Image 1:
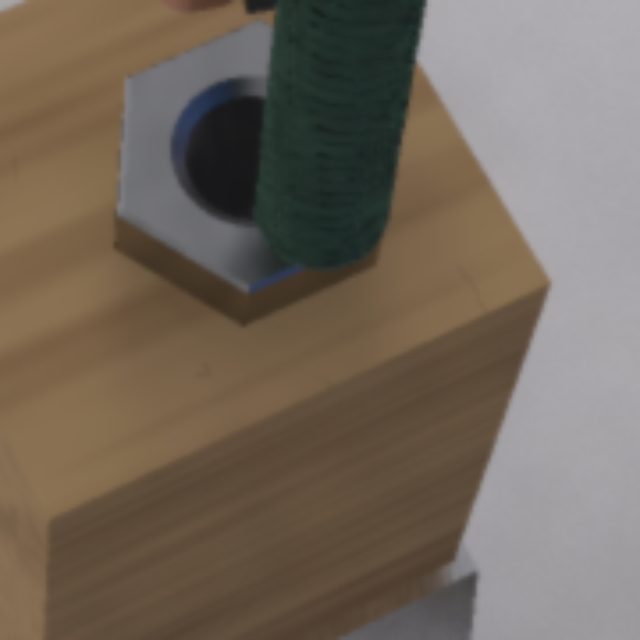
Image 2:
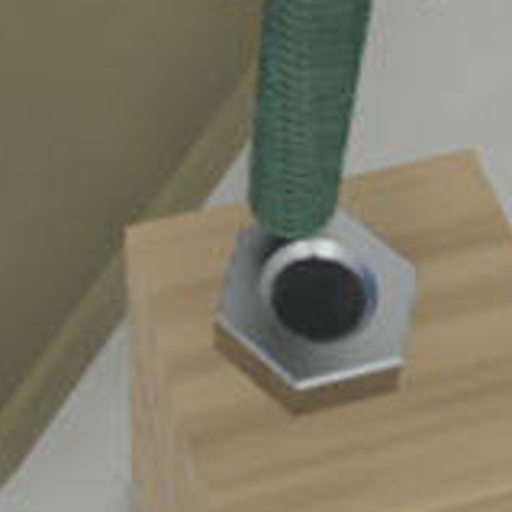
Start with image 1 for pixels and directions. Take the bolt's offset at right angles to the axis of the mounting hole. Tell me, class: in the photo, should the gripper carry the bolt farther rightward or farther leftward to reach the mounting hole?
It should carry it farther leftward.

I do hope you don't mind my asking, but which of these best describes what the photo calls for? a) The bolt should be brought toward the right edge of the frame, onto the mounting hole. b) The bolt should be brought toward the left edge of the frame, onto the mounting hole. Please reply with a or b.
b

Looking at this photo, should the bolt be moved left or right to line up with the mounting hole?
It should be moved left.

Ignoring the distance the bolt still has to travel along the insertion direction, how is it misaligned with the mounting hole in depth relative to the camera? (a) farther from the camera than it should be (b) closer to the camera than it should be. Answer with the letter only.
b

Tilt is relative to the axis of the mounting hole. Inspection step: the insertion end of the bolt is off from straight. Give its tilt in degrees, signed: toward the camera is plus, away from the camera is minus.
2°

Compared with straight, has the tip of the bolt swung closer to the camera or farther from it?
closer

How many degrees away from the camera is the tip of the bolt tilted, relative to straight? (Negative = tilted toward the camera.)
-2°
